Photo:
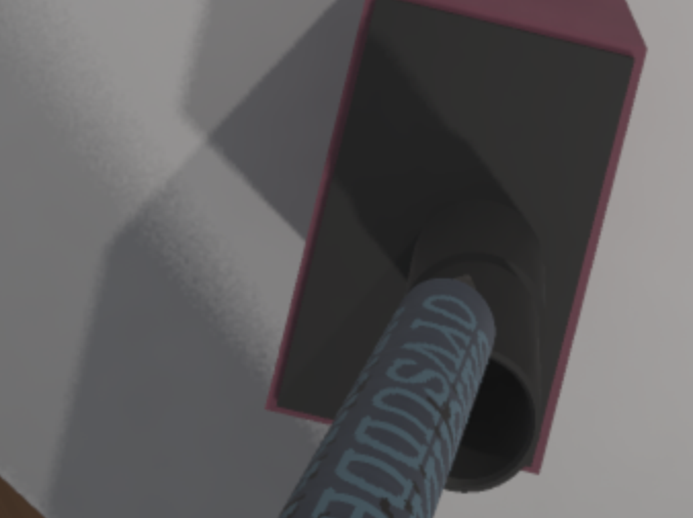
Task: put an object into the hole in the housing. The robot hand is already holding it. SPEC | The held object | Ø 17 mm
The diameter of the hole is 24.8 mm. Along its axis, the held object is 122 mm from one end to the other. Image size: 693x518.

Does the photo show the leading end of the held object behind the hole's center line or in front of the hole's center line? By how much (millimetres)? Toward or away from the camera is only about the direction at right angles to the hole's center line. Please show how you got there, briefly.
Leading end at (467, 279), hole at (466, 419)
Gap along the axis ≈ 7.4 mm
Pushed straight in, it lands at (468, 262)
Its miss has a component of 156.9 px toward the viewer
Scale that way ≈ 5.09 px/mm
Offset = 156.9 / 5.09 = 30.8 mm
=> 30.8 mm in front
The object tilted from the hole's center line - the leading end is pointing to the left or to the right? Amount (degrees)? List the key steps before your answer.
Leading end at (467, 279)
50 mm back along its center line: (409, 406)
If it were straight, that would be at (453, 430)
The difference has a component of 45.9 px to the left
At about 6.9 px/mm, that's 45.9 / 6.9 = 6.7 mm
Its rear end leans asin(6.7 / 50) = 8° that way, so its leading end points to the right
=> 8° right
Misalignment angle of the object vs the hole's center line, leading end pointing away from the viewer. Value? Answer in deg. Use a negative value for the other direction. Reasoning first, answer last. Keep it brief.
Leading end at (467, 279)
50 mm back along its center line: (409, 406)
If it were straight, that would be at (453, 430)
The difference has a component of 19.5 px toward the viewer
At about 6.75 px/mm, that's 19.5 / 6.75 = 2.9 mm
Its rear end leans asin(2.9 / 50) = 3° that way, so its leading end points away from the viewer
=> +3
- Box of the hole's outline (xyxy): [403, 357, 530, 481]
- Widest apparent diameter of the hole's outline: 128 px
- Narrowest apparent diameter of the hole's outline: 124 px
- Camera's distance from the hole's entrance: 26.3 cm
